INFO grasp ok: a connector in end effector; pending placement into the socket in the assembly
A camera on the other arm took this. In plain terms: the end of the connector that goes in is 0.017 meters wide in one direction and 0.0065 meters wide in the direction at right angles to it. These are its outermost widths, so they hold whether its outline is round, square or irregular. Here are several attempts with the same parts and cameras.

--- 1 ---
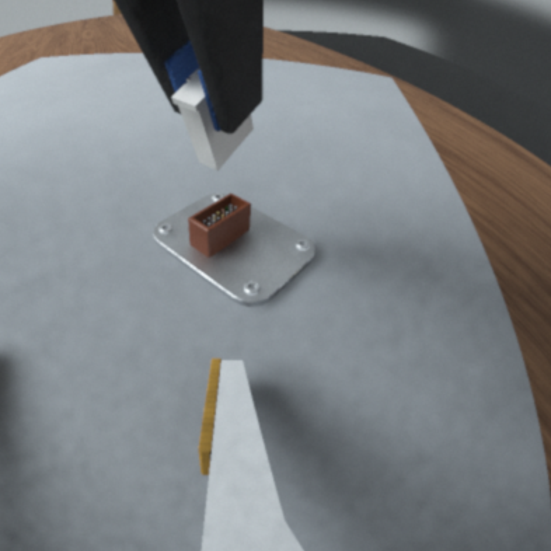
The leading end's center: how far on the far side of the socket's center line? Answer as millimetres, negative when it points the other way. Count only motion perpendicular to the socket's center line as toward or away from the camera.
-1.6

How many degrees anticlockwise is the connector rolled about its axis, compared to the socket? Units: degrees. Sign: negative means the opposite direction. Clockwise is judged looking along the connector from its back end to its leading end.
5.6
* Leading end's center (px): (227, 145)
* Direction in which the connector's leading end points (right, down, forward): [0.13, 0.46, 0.88]

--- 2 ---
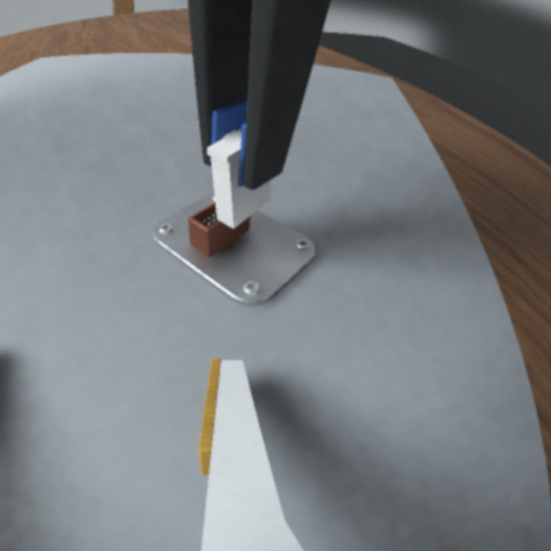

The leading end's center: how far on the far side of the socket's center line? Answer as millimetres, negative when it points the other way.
-3.1

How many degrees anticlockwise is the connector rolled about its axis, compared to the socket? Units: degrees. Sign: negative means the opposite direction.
0.0
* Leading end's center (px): (244, 209)
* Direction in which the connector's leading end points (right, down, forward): [0.03, 0.73, 0.68]

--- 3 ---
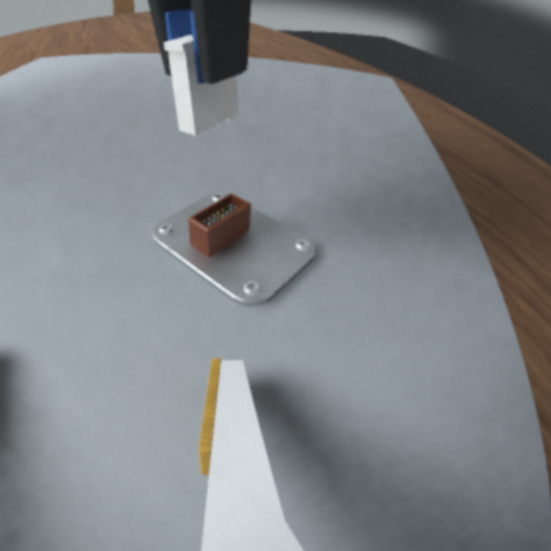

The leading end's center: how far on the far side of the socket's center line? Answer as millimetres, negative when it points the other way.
3.1

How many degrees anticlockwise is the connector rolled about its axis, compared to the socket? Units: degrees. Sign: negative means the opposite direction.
0.0
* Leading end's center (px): (210, 122)
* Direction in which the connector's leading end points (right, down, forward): [0.05, 0.77, 0.63]

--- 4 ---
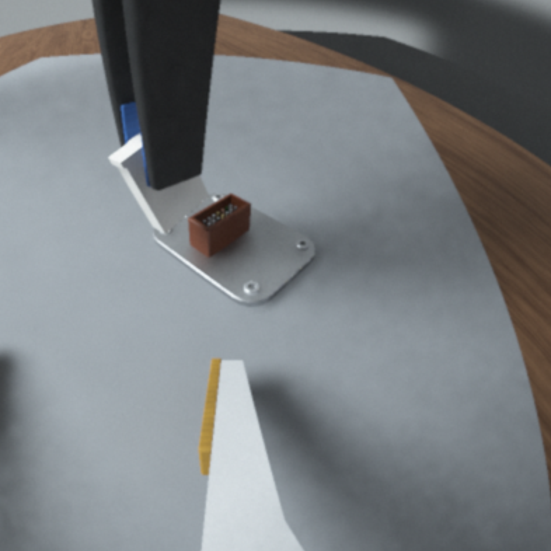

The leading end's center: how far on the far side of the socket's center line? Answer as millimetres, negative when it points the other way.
-9.4

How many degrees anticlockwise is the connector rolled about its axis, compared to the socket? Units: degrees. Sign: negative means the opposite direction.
-3.1
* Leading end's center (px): (181, 212)
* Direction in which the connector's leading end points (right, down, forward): [0.29, 0.70, 0.65]

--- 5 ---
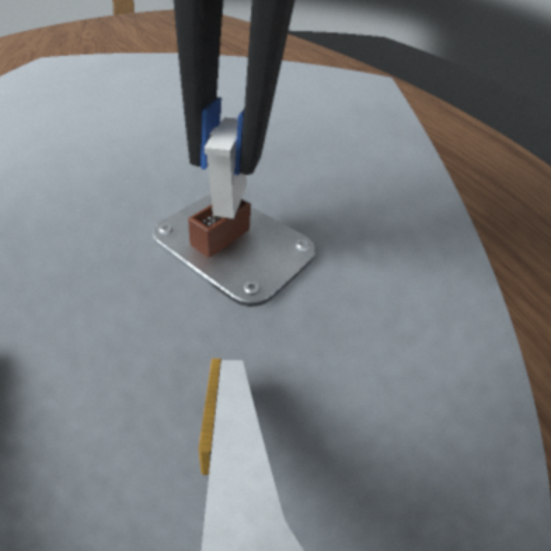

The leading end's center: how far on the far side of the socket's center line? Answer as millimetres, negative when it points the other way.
4.0

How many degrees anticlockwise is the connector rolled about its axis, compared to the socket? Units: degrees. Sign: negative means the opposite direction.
27.5
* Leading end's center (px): (230, 200)
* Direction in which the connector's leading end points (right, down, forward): [0.02, 0.73, 0.69]

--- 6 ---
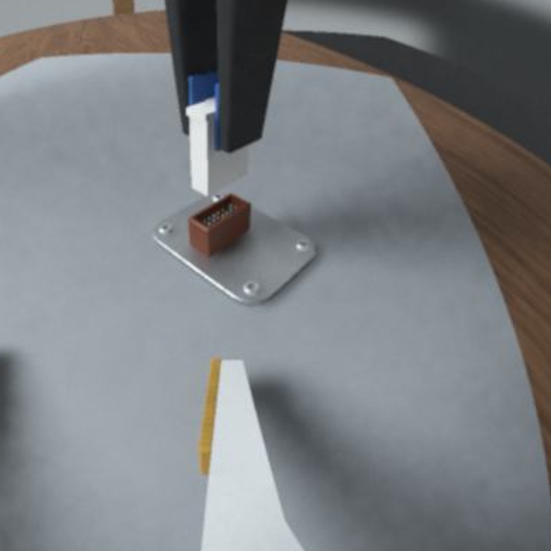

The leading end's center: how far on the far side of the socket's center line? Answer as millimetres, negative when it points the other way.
0.0

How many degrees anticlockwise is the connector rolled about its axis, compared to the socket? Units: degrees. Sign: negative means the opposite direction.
0.0
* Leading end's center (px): (220, 181)
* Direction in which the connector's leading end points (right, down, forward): [-0.04, 0.78, 0.63]

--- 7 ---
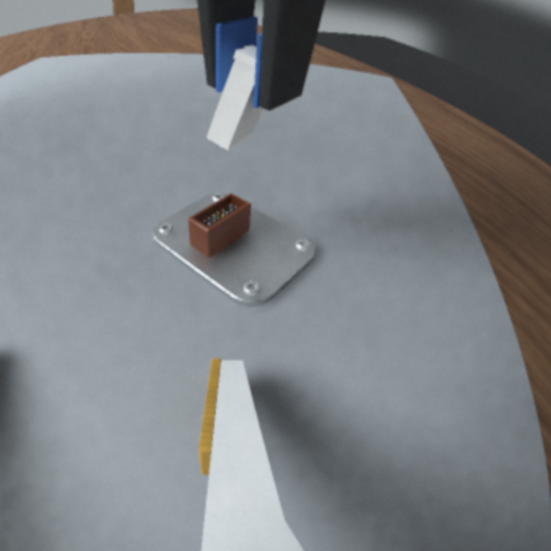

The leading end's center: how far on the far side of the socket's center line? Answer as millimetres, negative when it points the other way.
-0.8

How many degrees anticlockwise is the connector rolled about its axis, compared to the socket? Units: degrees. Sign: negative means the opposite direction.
15.9
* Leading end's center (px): (231, 135)
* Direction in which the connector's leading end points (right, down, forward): [-0.34, 0.70, 0.63]

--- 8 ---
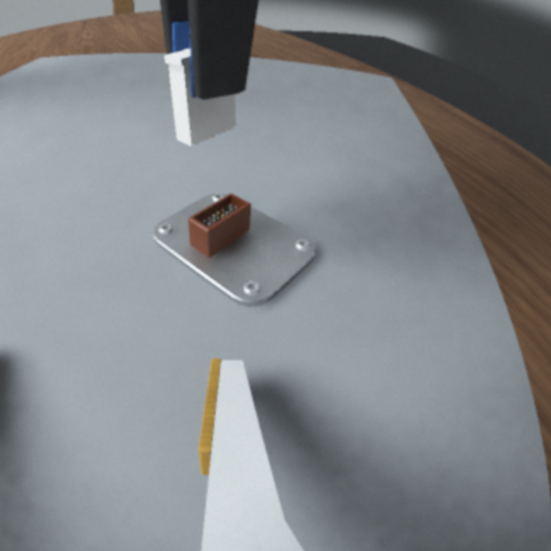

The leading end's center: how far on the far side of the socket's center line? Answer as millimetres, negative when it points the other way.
4.8

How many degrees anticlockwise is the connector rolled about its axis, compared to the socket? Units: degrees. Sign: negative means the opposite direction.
-3.6
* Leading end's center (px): (207, 133)
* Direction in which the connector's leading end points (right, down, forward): [0.02, 0.77, 0.64]
